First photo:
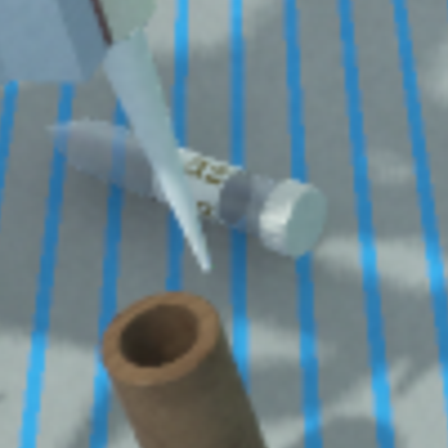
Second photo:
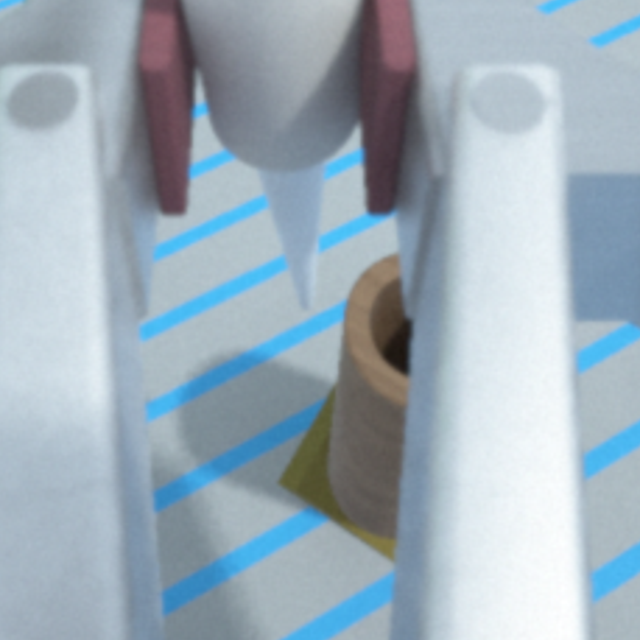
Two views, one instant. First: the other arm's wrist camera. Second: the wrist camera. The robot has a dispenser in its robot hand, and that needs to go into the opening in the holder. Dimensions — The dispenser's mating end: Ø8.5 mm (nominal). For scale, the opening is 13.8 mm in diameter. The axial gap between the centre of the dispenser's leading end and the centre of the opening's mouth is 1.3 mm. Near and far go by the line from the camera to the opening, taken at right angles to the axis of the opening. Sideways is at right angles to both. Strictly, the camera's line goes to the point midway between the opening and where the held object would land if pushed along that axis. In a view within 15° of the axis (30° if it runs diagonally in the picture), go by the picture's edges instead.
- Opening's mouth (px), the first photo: (159, 335)
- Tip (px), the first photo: (207, 266)
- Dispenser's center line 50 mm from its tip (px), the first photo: (113, 23)
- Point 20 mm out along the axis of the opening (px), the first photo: (125, 250)
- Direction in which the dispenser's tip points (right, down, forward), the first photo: [0.21, 0.77, 0.61]
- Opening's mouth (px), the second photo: (422, 325)
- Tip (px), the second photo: (306, 303)
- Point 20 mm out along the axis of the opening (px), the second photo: (440, 251)
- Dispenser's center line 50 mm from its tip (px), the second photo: (285, 107)
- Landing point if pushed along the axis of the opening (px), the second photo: (306, 308)
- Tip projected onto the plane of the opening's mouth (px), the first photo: (209, 272)
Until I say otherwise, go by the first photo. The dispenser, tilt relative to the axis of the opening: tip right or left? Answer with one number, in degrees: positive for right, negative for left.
+1
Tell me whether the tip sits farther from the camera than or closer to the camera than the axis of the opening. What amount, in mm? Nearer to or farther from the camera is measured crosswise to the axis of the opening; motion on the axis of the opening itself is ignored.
Farther, 9.9 mm
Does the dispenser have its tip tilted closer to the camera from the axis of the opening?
Yes
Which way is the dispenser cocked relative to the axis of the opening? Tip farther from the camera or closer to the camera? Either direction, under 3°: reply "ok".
Closer
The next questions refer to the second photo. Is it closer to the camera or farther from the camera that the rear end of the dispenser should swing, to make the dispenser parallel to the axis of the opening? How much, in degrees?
Farther, 5°
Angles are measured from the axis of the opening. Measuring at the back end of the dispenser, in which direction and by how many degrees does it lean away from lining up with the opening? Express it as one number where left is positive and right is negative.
+3°
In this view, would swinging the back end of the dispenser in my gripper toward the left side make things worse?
Yes
